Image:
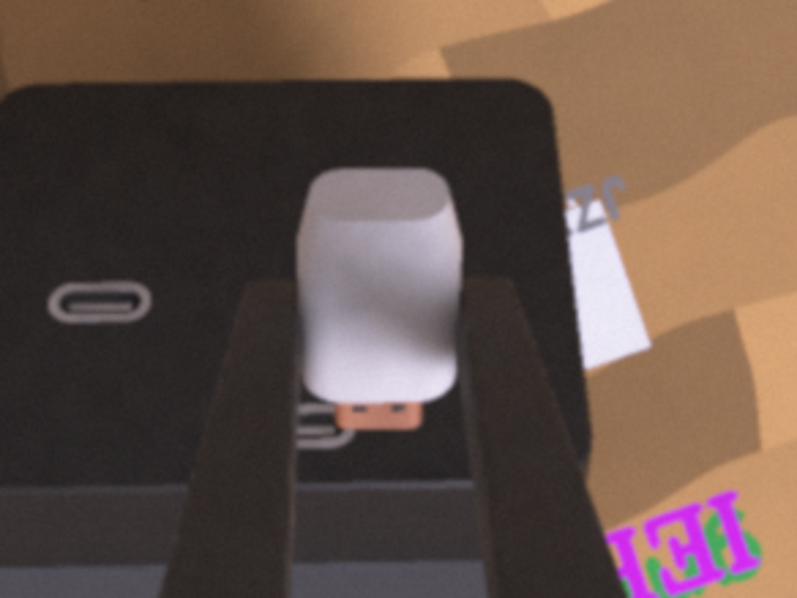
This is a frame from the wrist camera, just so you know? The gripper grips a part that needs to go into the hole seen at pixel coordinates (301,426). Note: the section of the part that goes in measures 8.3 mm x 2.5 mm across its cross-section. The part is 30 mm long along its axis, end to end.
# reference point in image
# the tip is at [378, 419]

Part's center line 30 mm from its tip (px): [379, 197]
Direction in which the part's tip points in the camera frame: [0.00, 0.76, 0.65]
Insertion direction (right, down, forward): [0.00, 0.71, 0.71]
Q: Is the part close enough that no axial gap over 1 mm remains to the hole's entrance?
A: No
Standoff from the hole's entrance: 1.0 cm
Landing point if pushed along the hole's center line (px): [378, 476]
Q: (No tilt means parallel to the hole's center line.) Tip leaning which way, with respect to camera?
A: Toward the camera.
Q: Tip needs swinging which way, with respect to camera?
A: Away from the camera.
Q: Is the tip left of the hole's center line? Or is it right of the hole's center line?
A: Right
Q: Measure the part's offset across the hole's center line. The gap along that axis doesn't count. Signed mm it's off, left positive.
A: -8 mm
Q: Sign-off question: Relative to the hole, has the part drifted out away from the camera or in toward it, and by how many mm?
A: In toward the camera, 6 mm
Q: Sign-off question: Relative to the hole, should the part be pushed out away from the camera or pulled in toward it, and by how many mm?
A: Out away from the camera, 6 mm
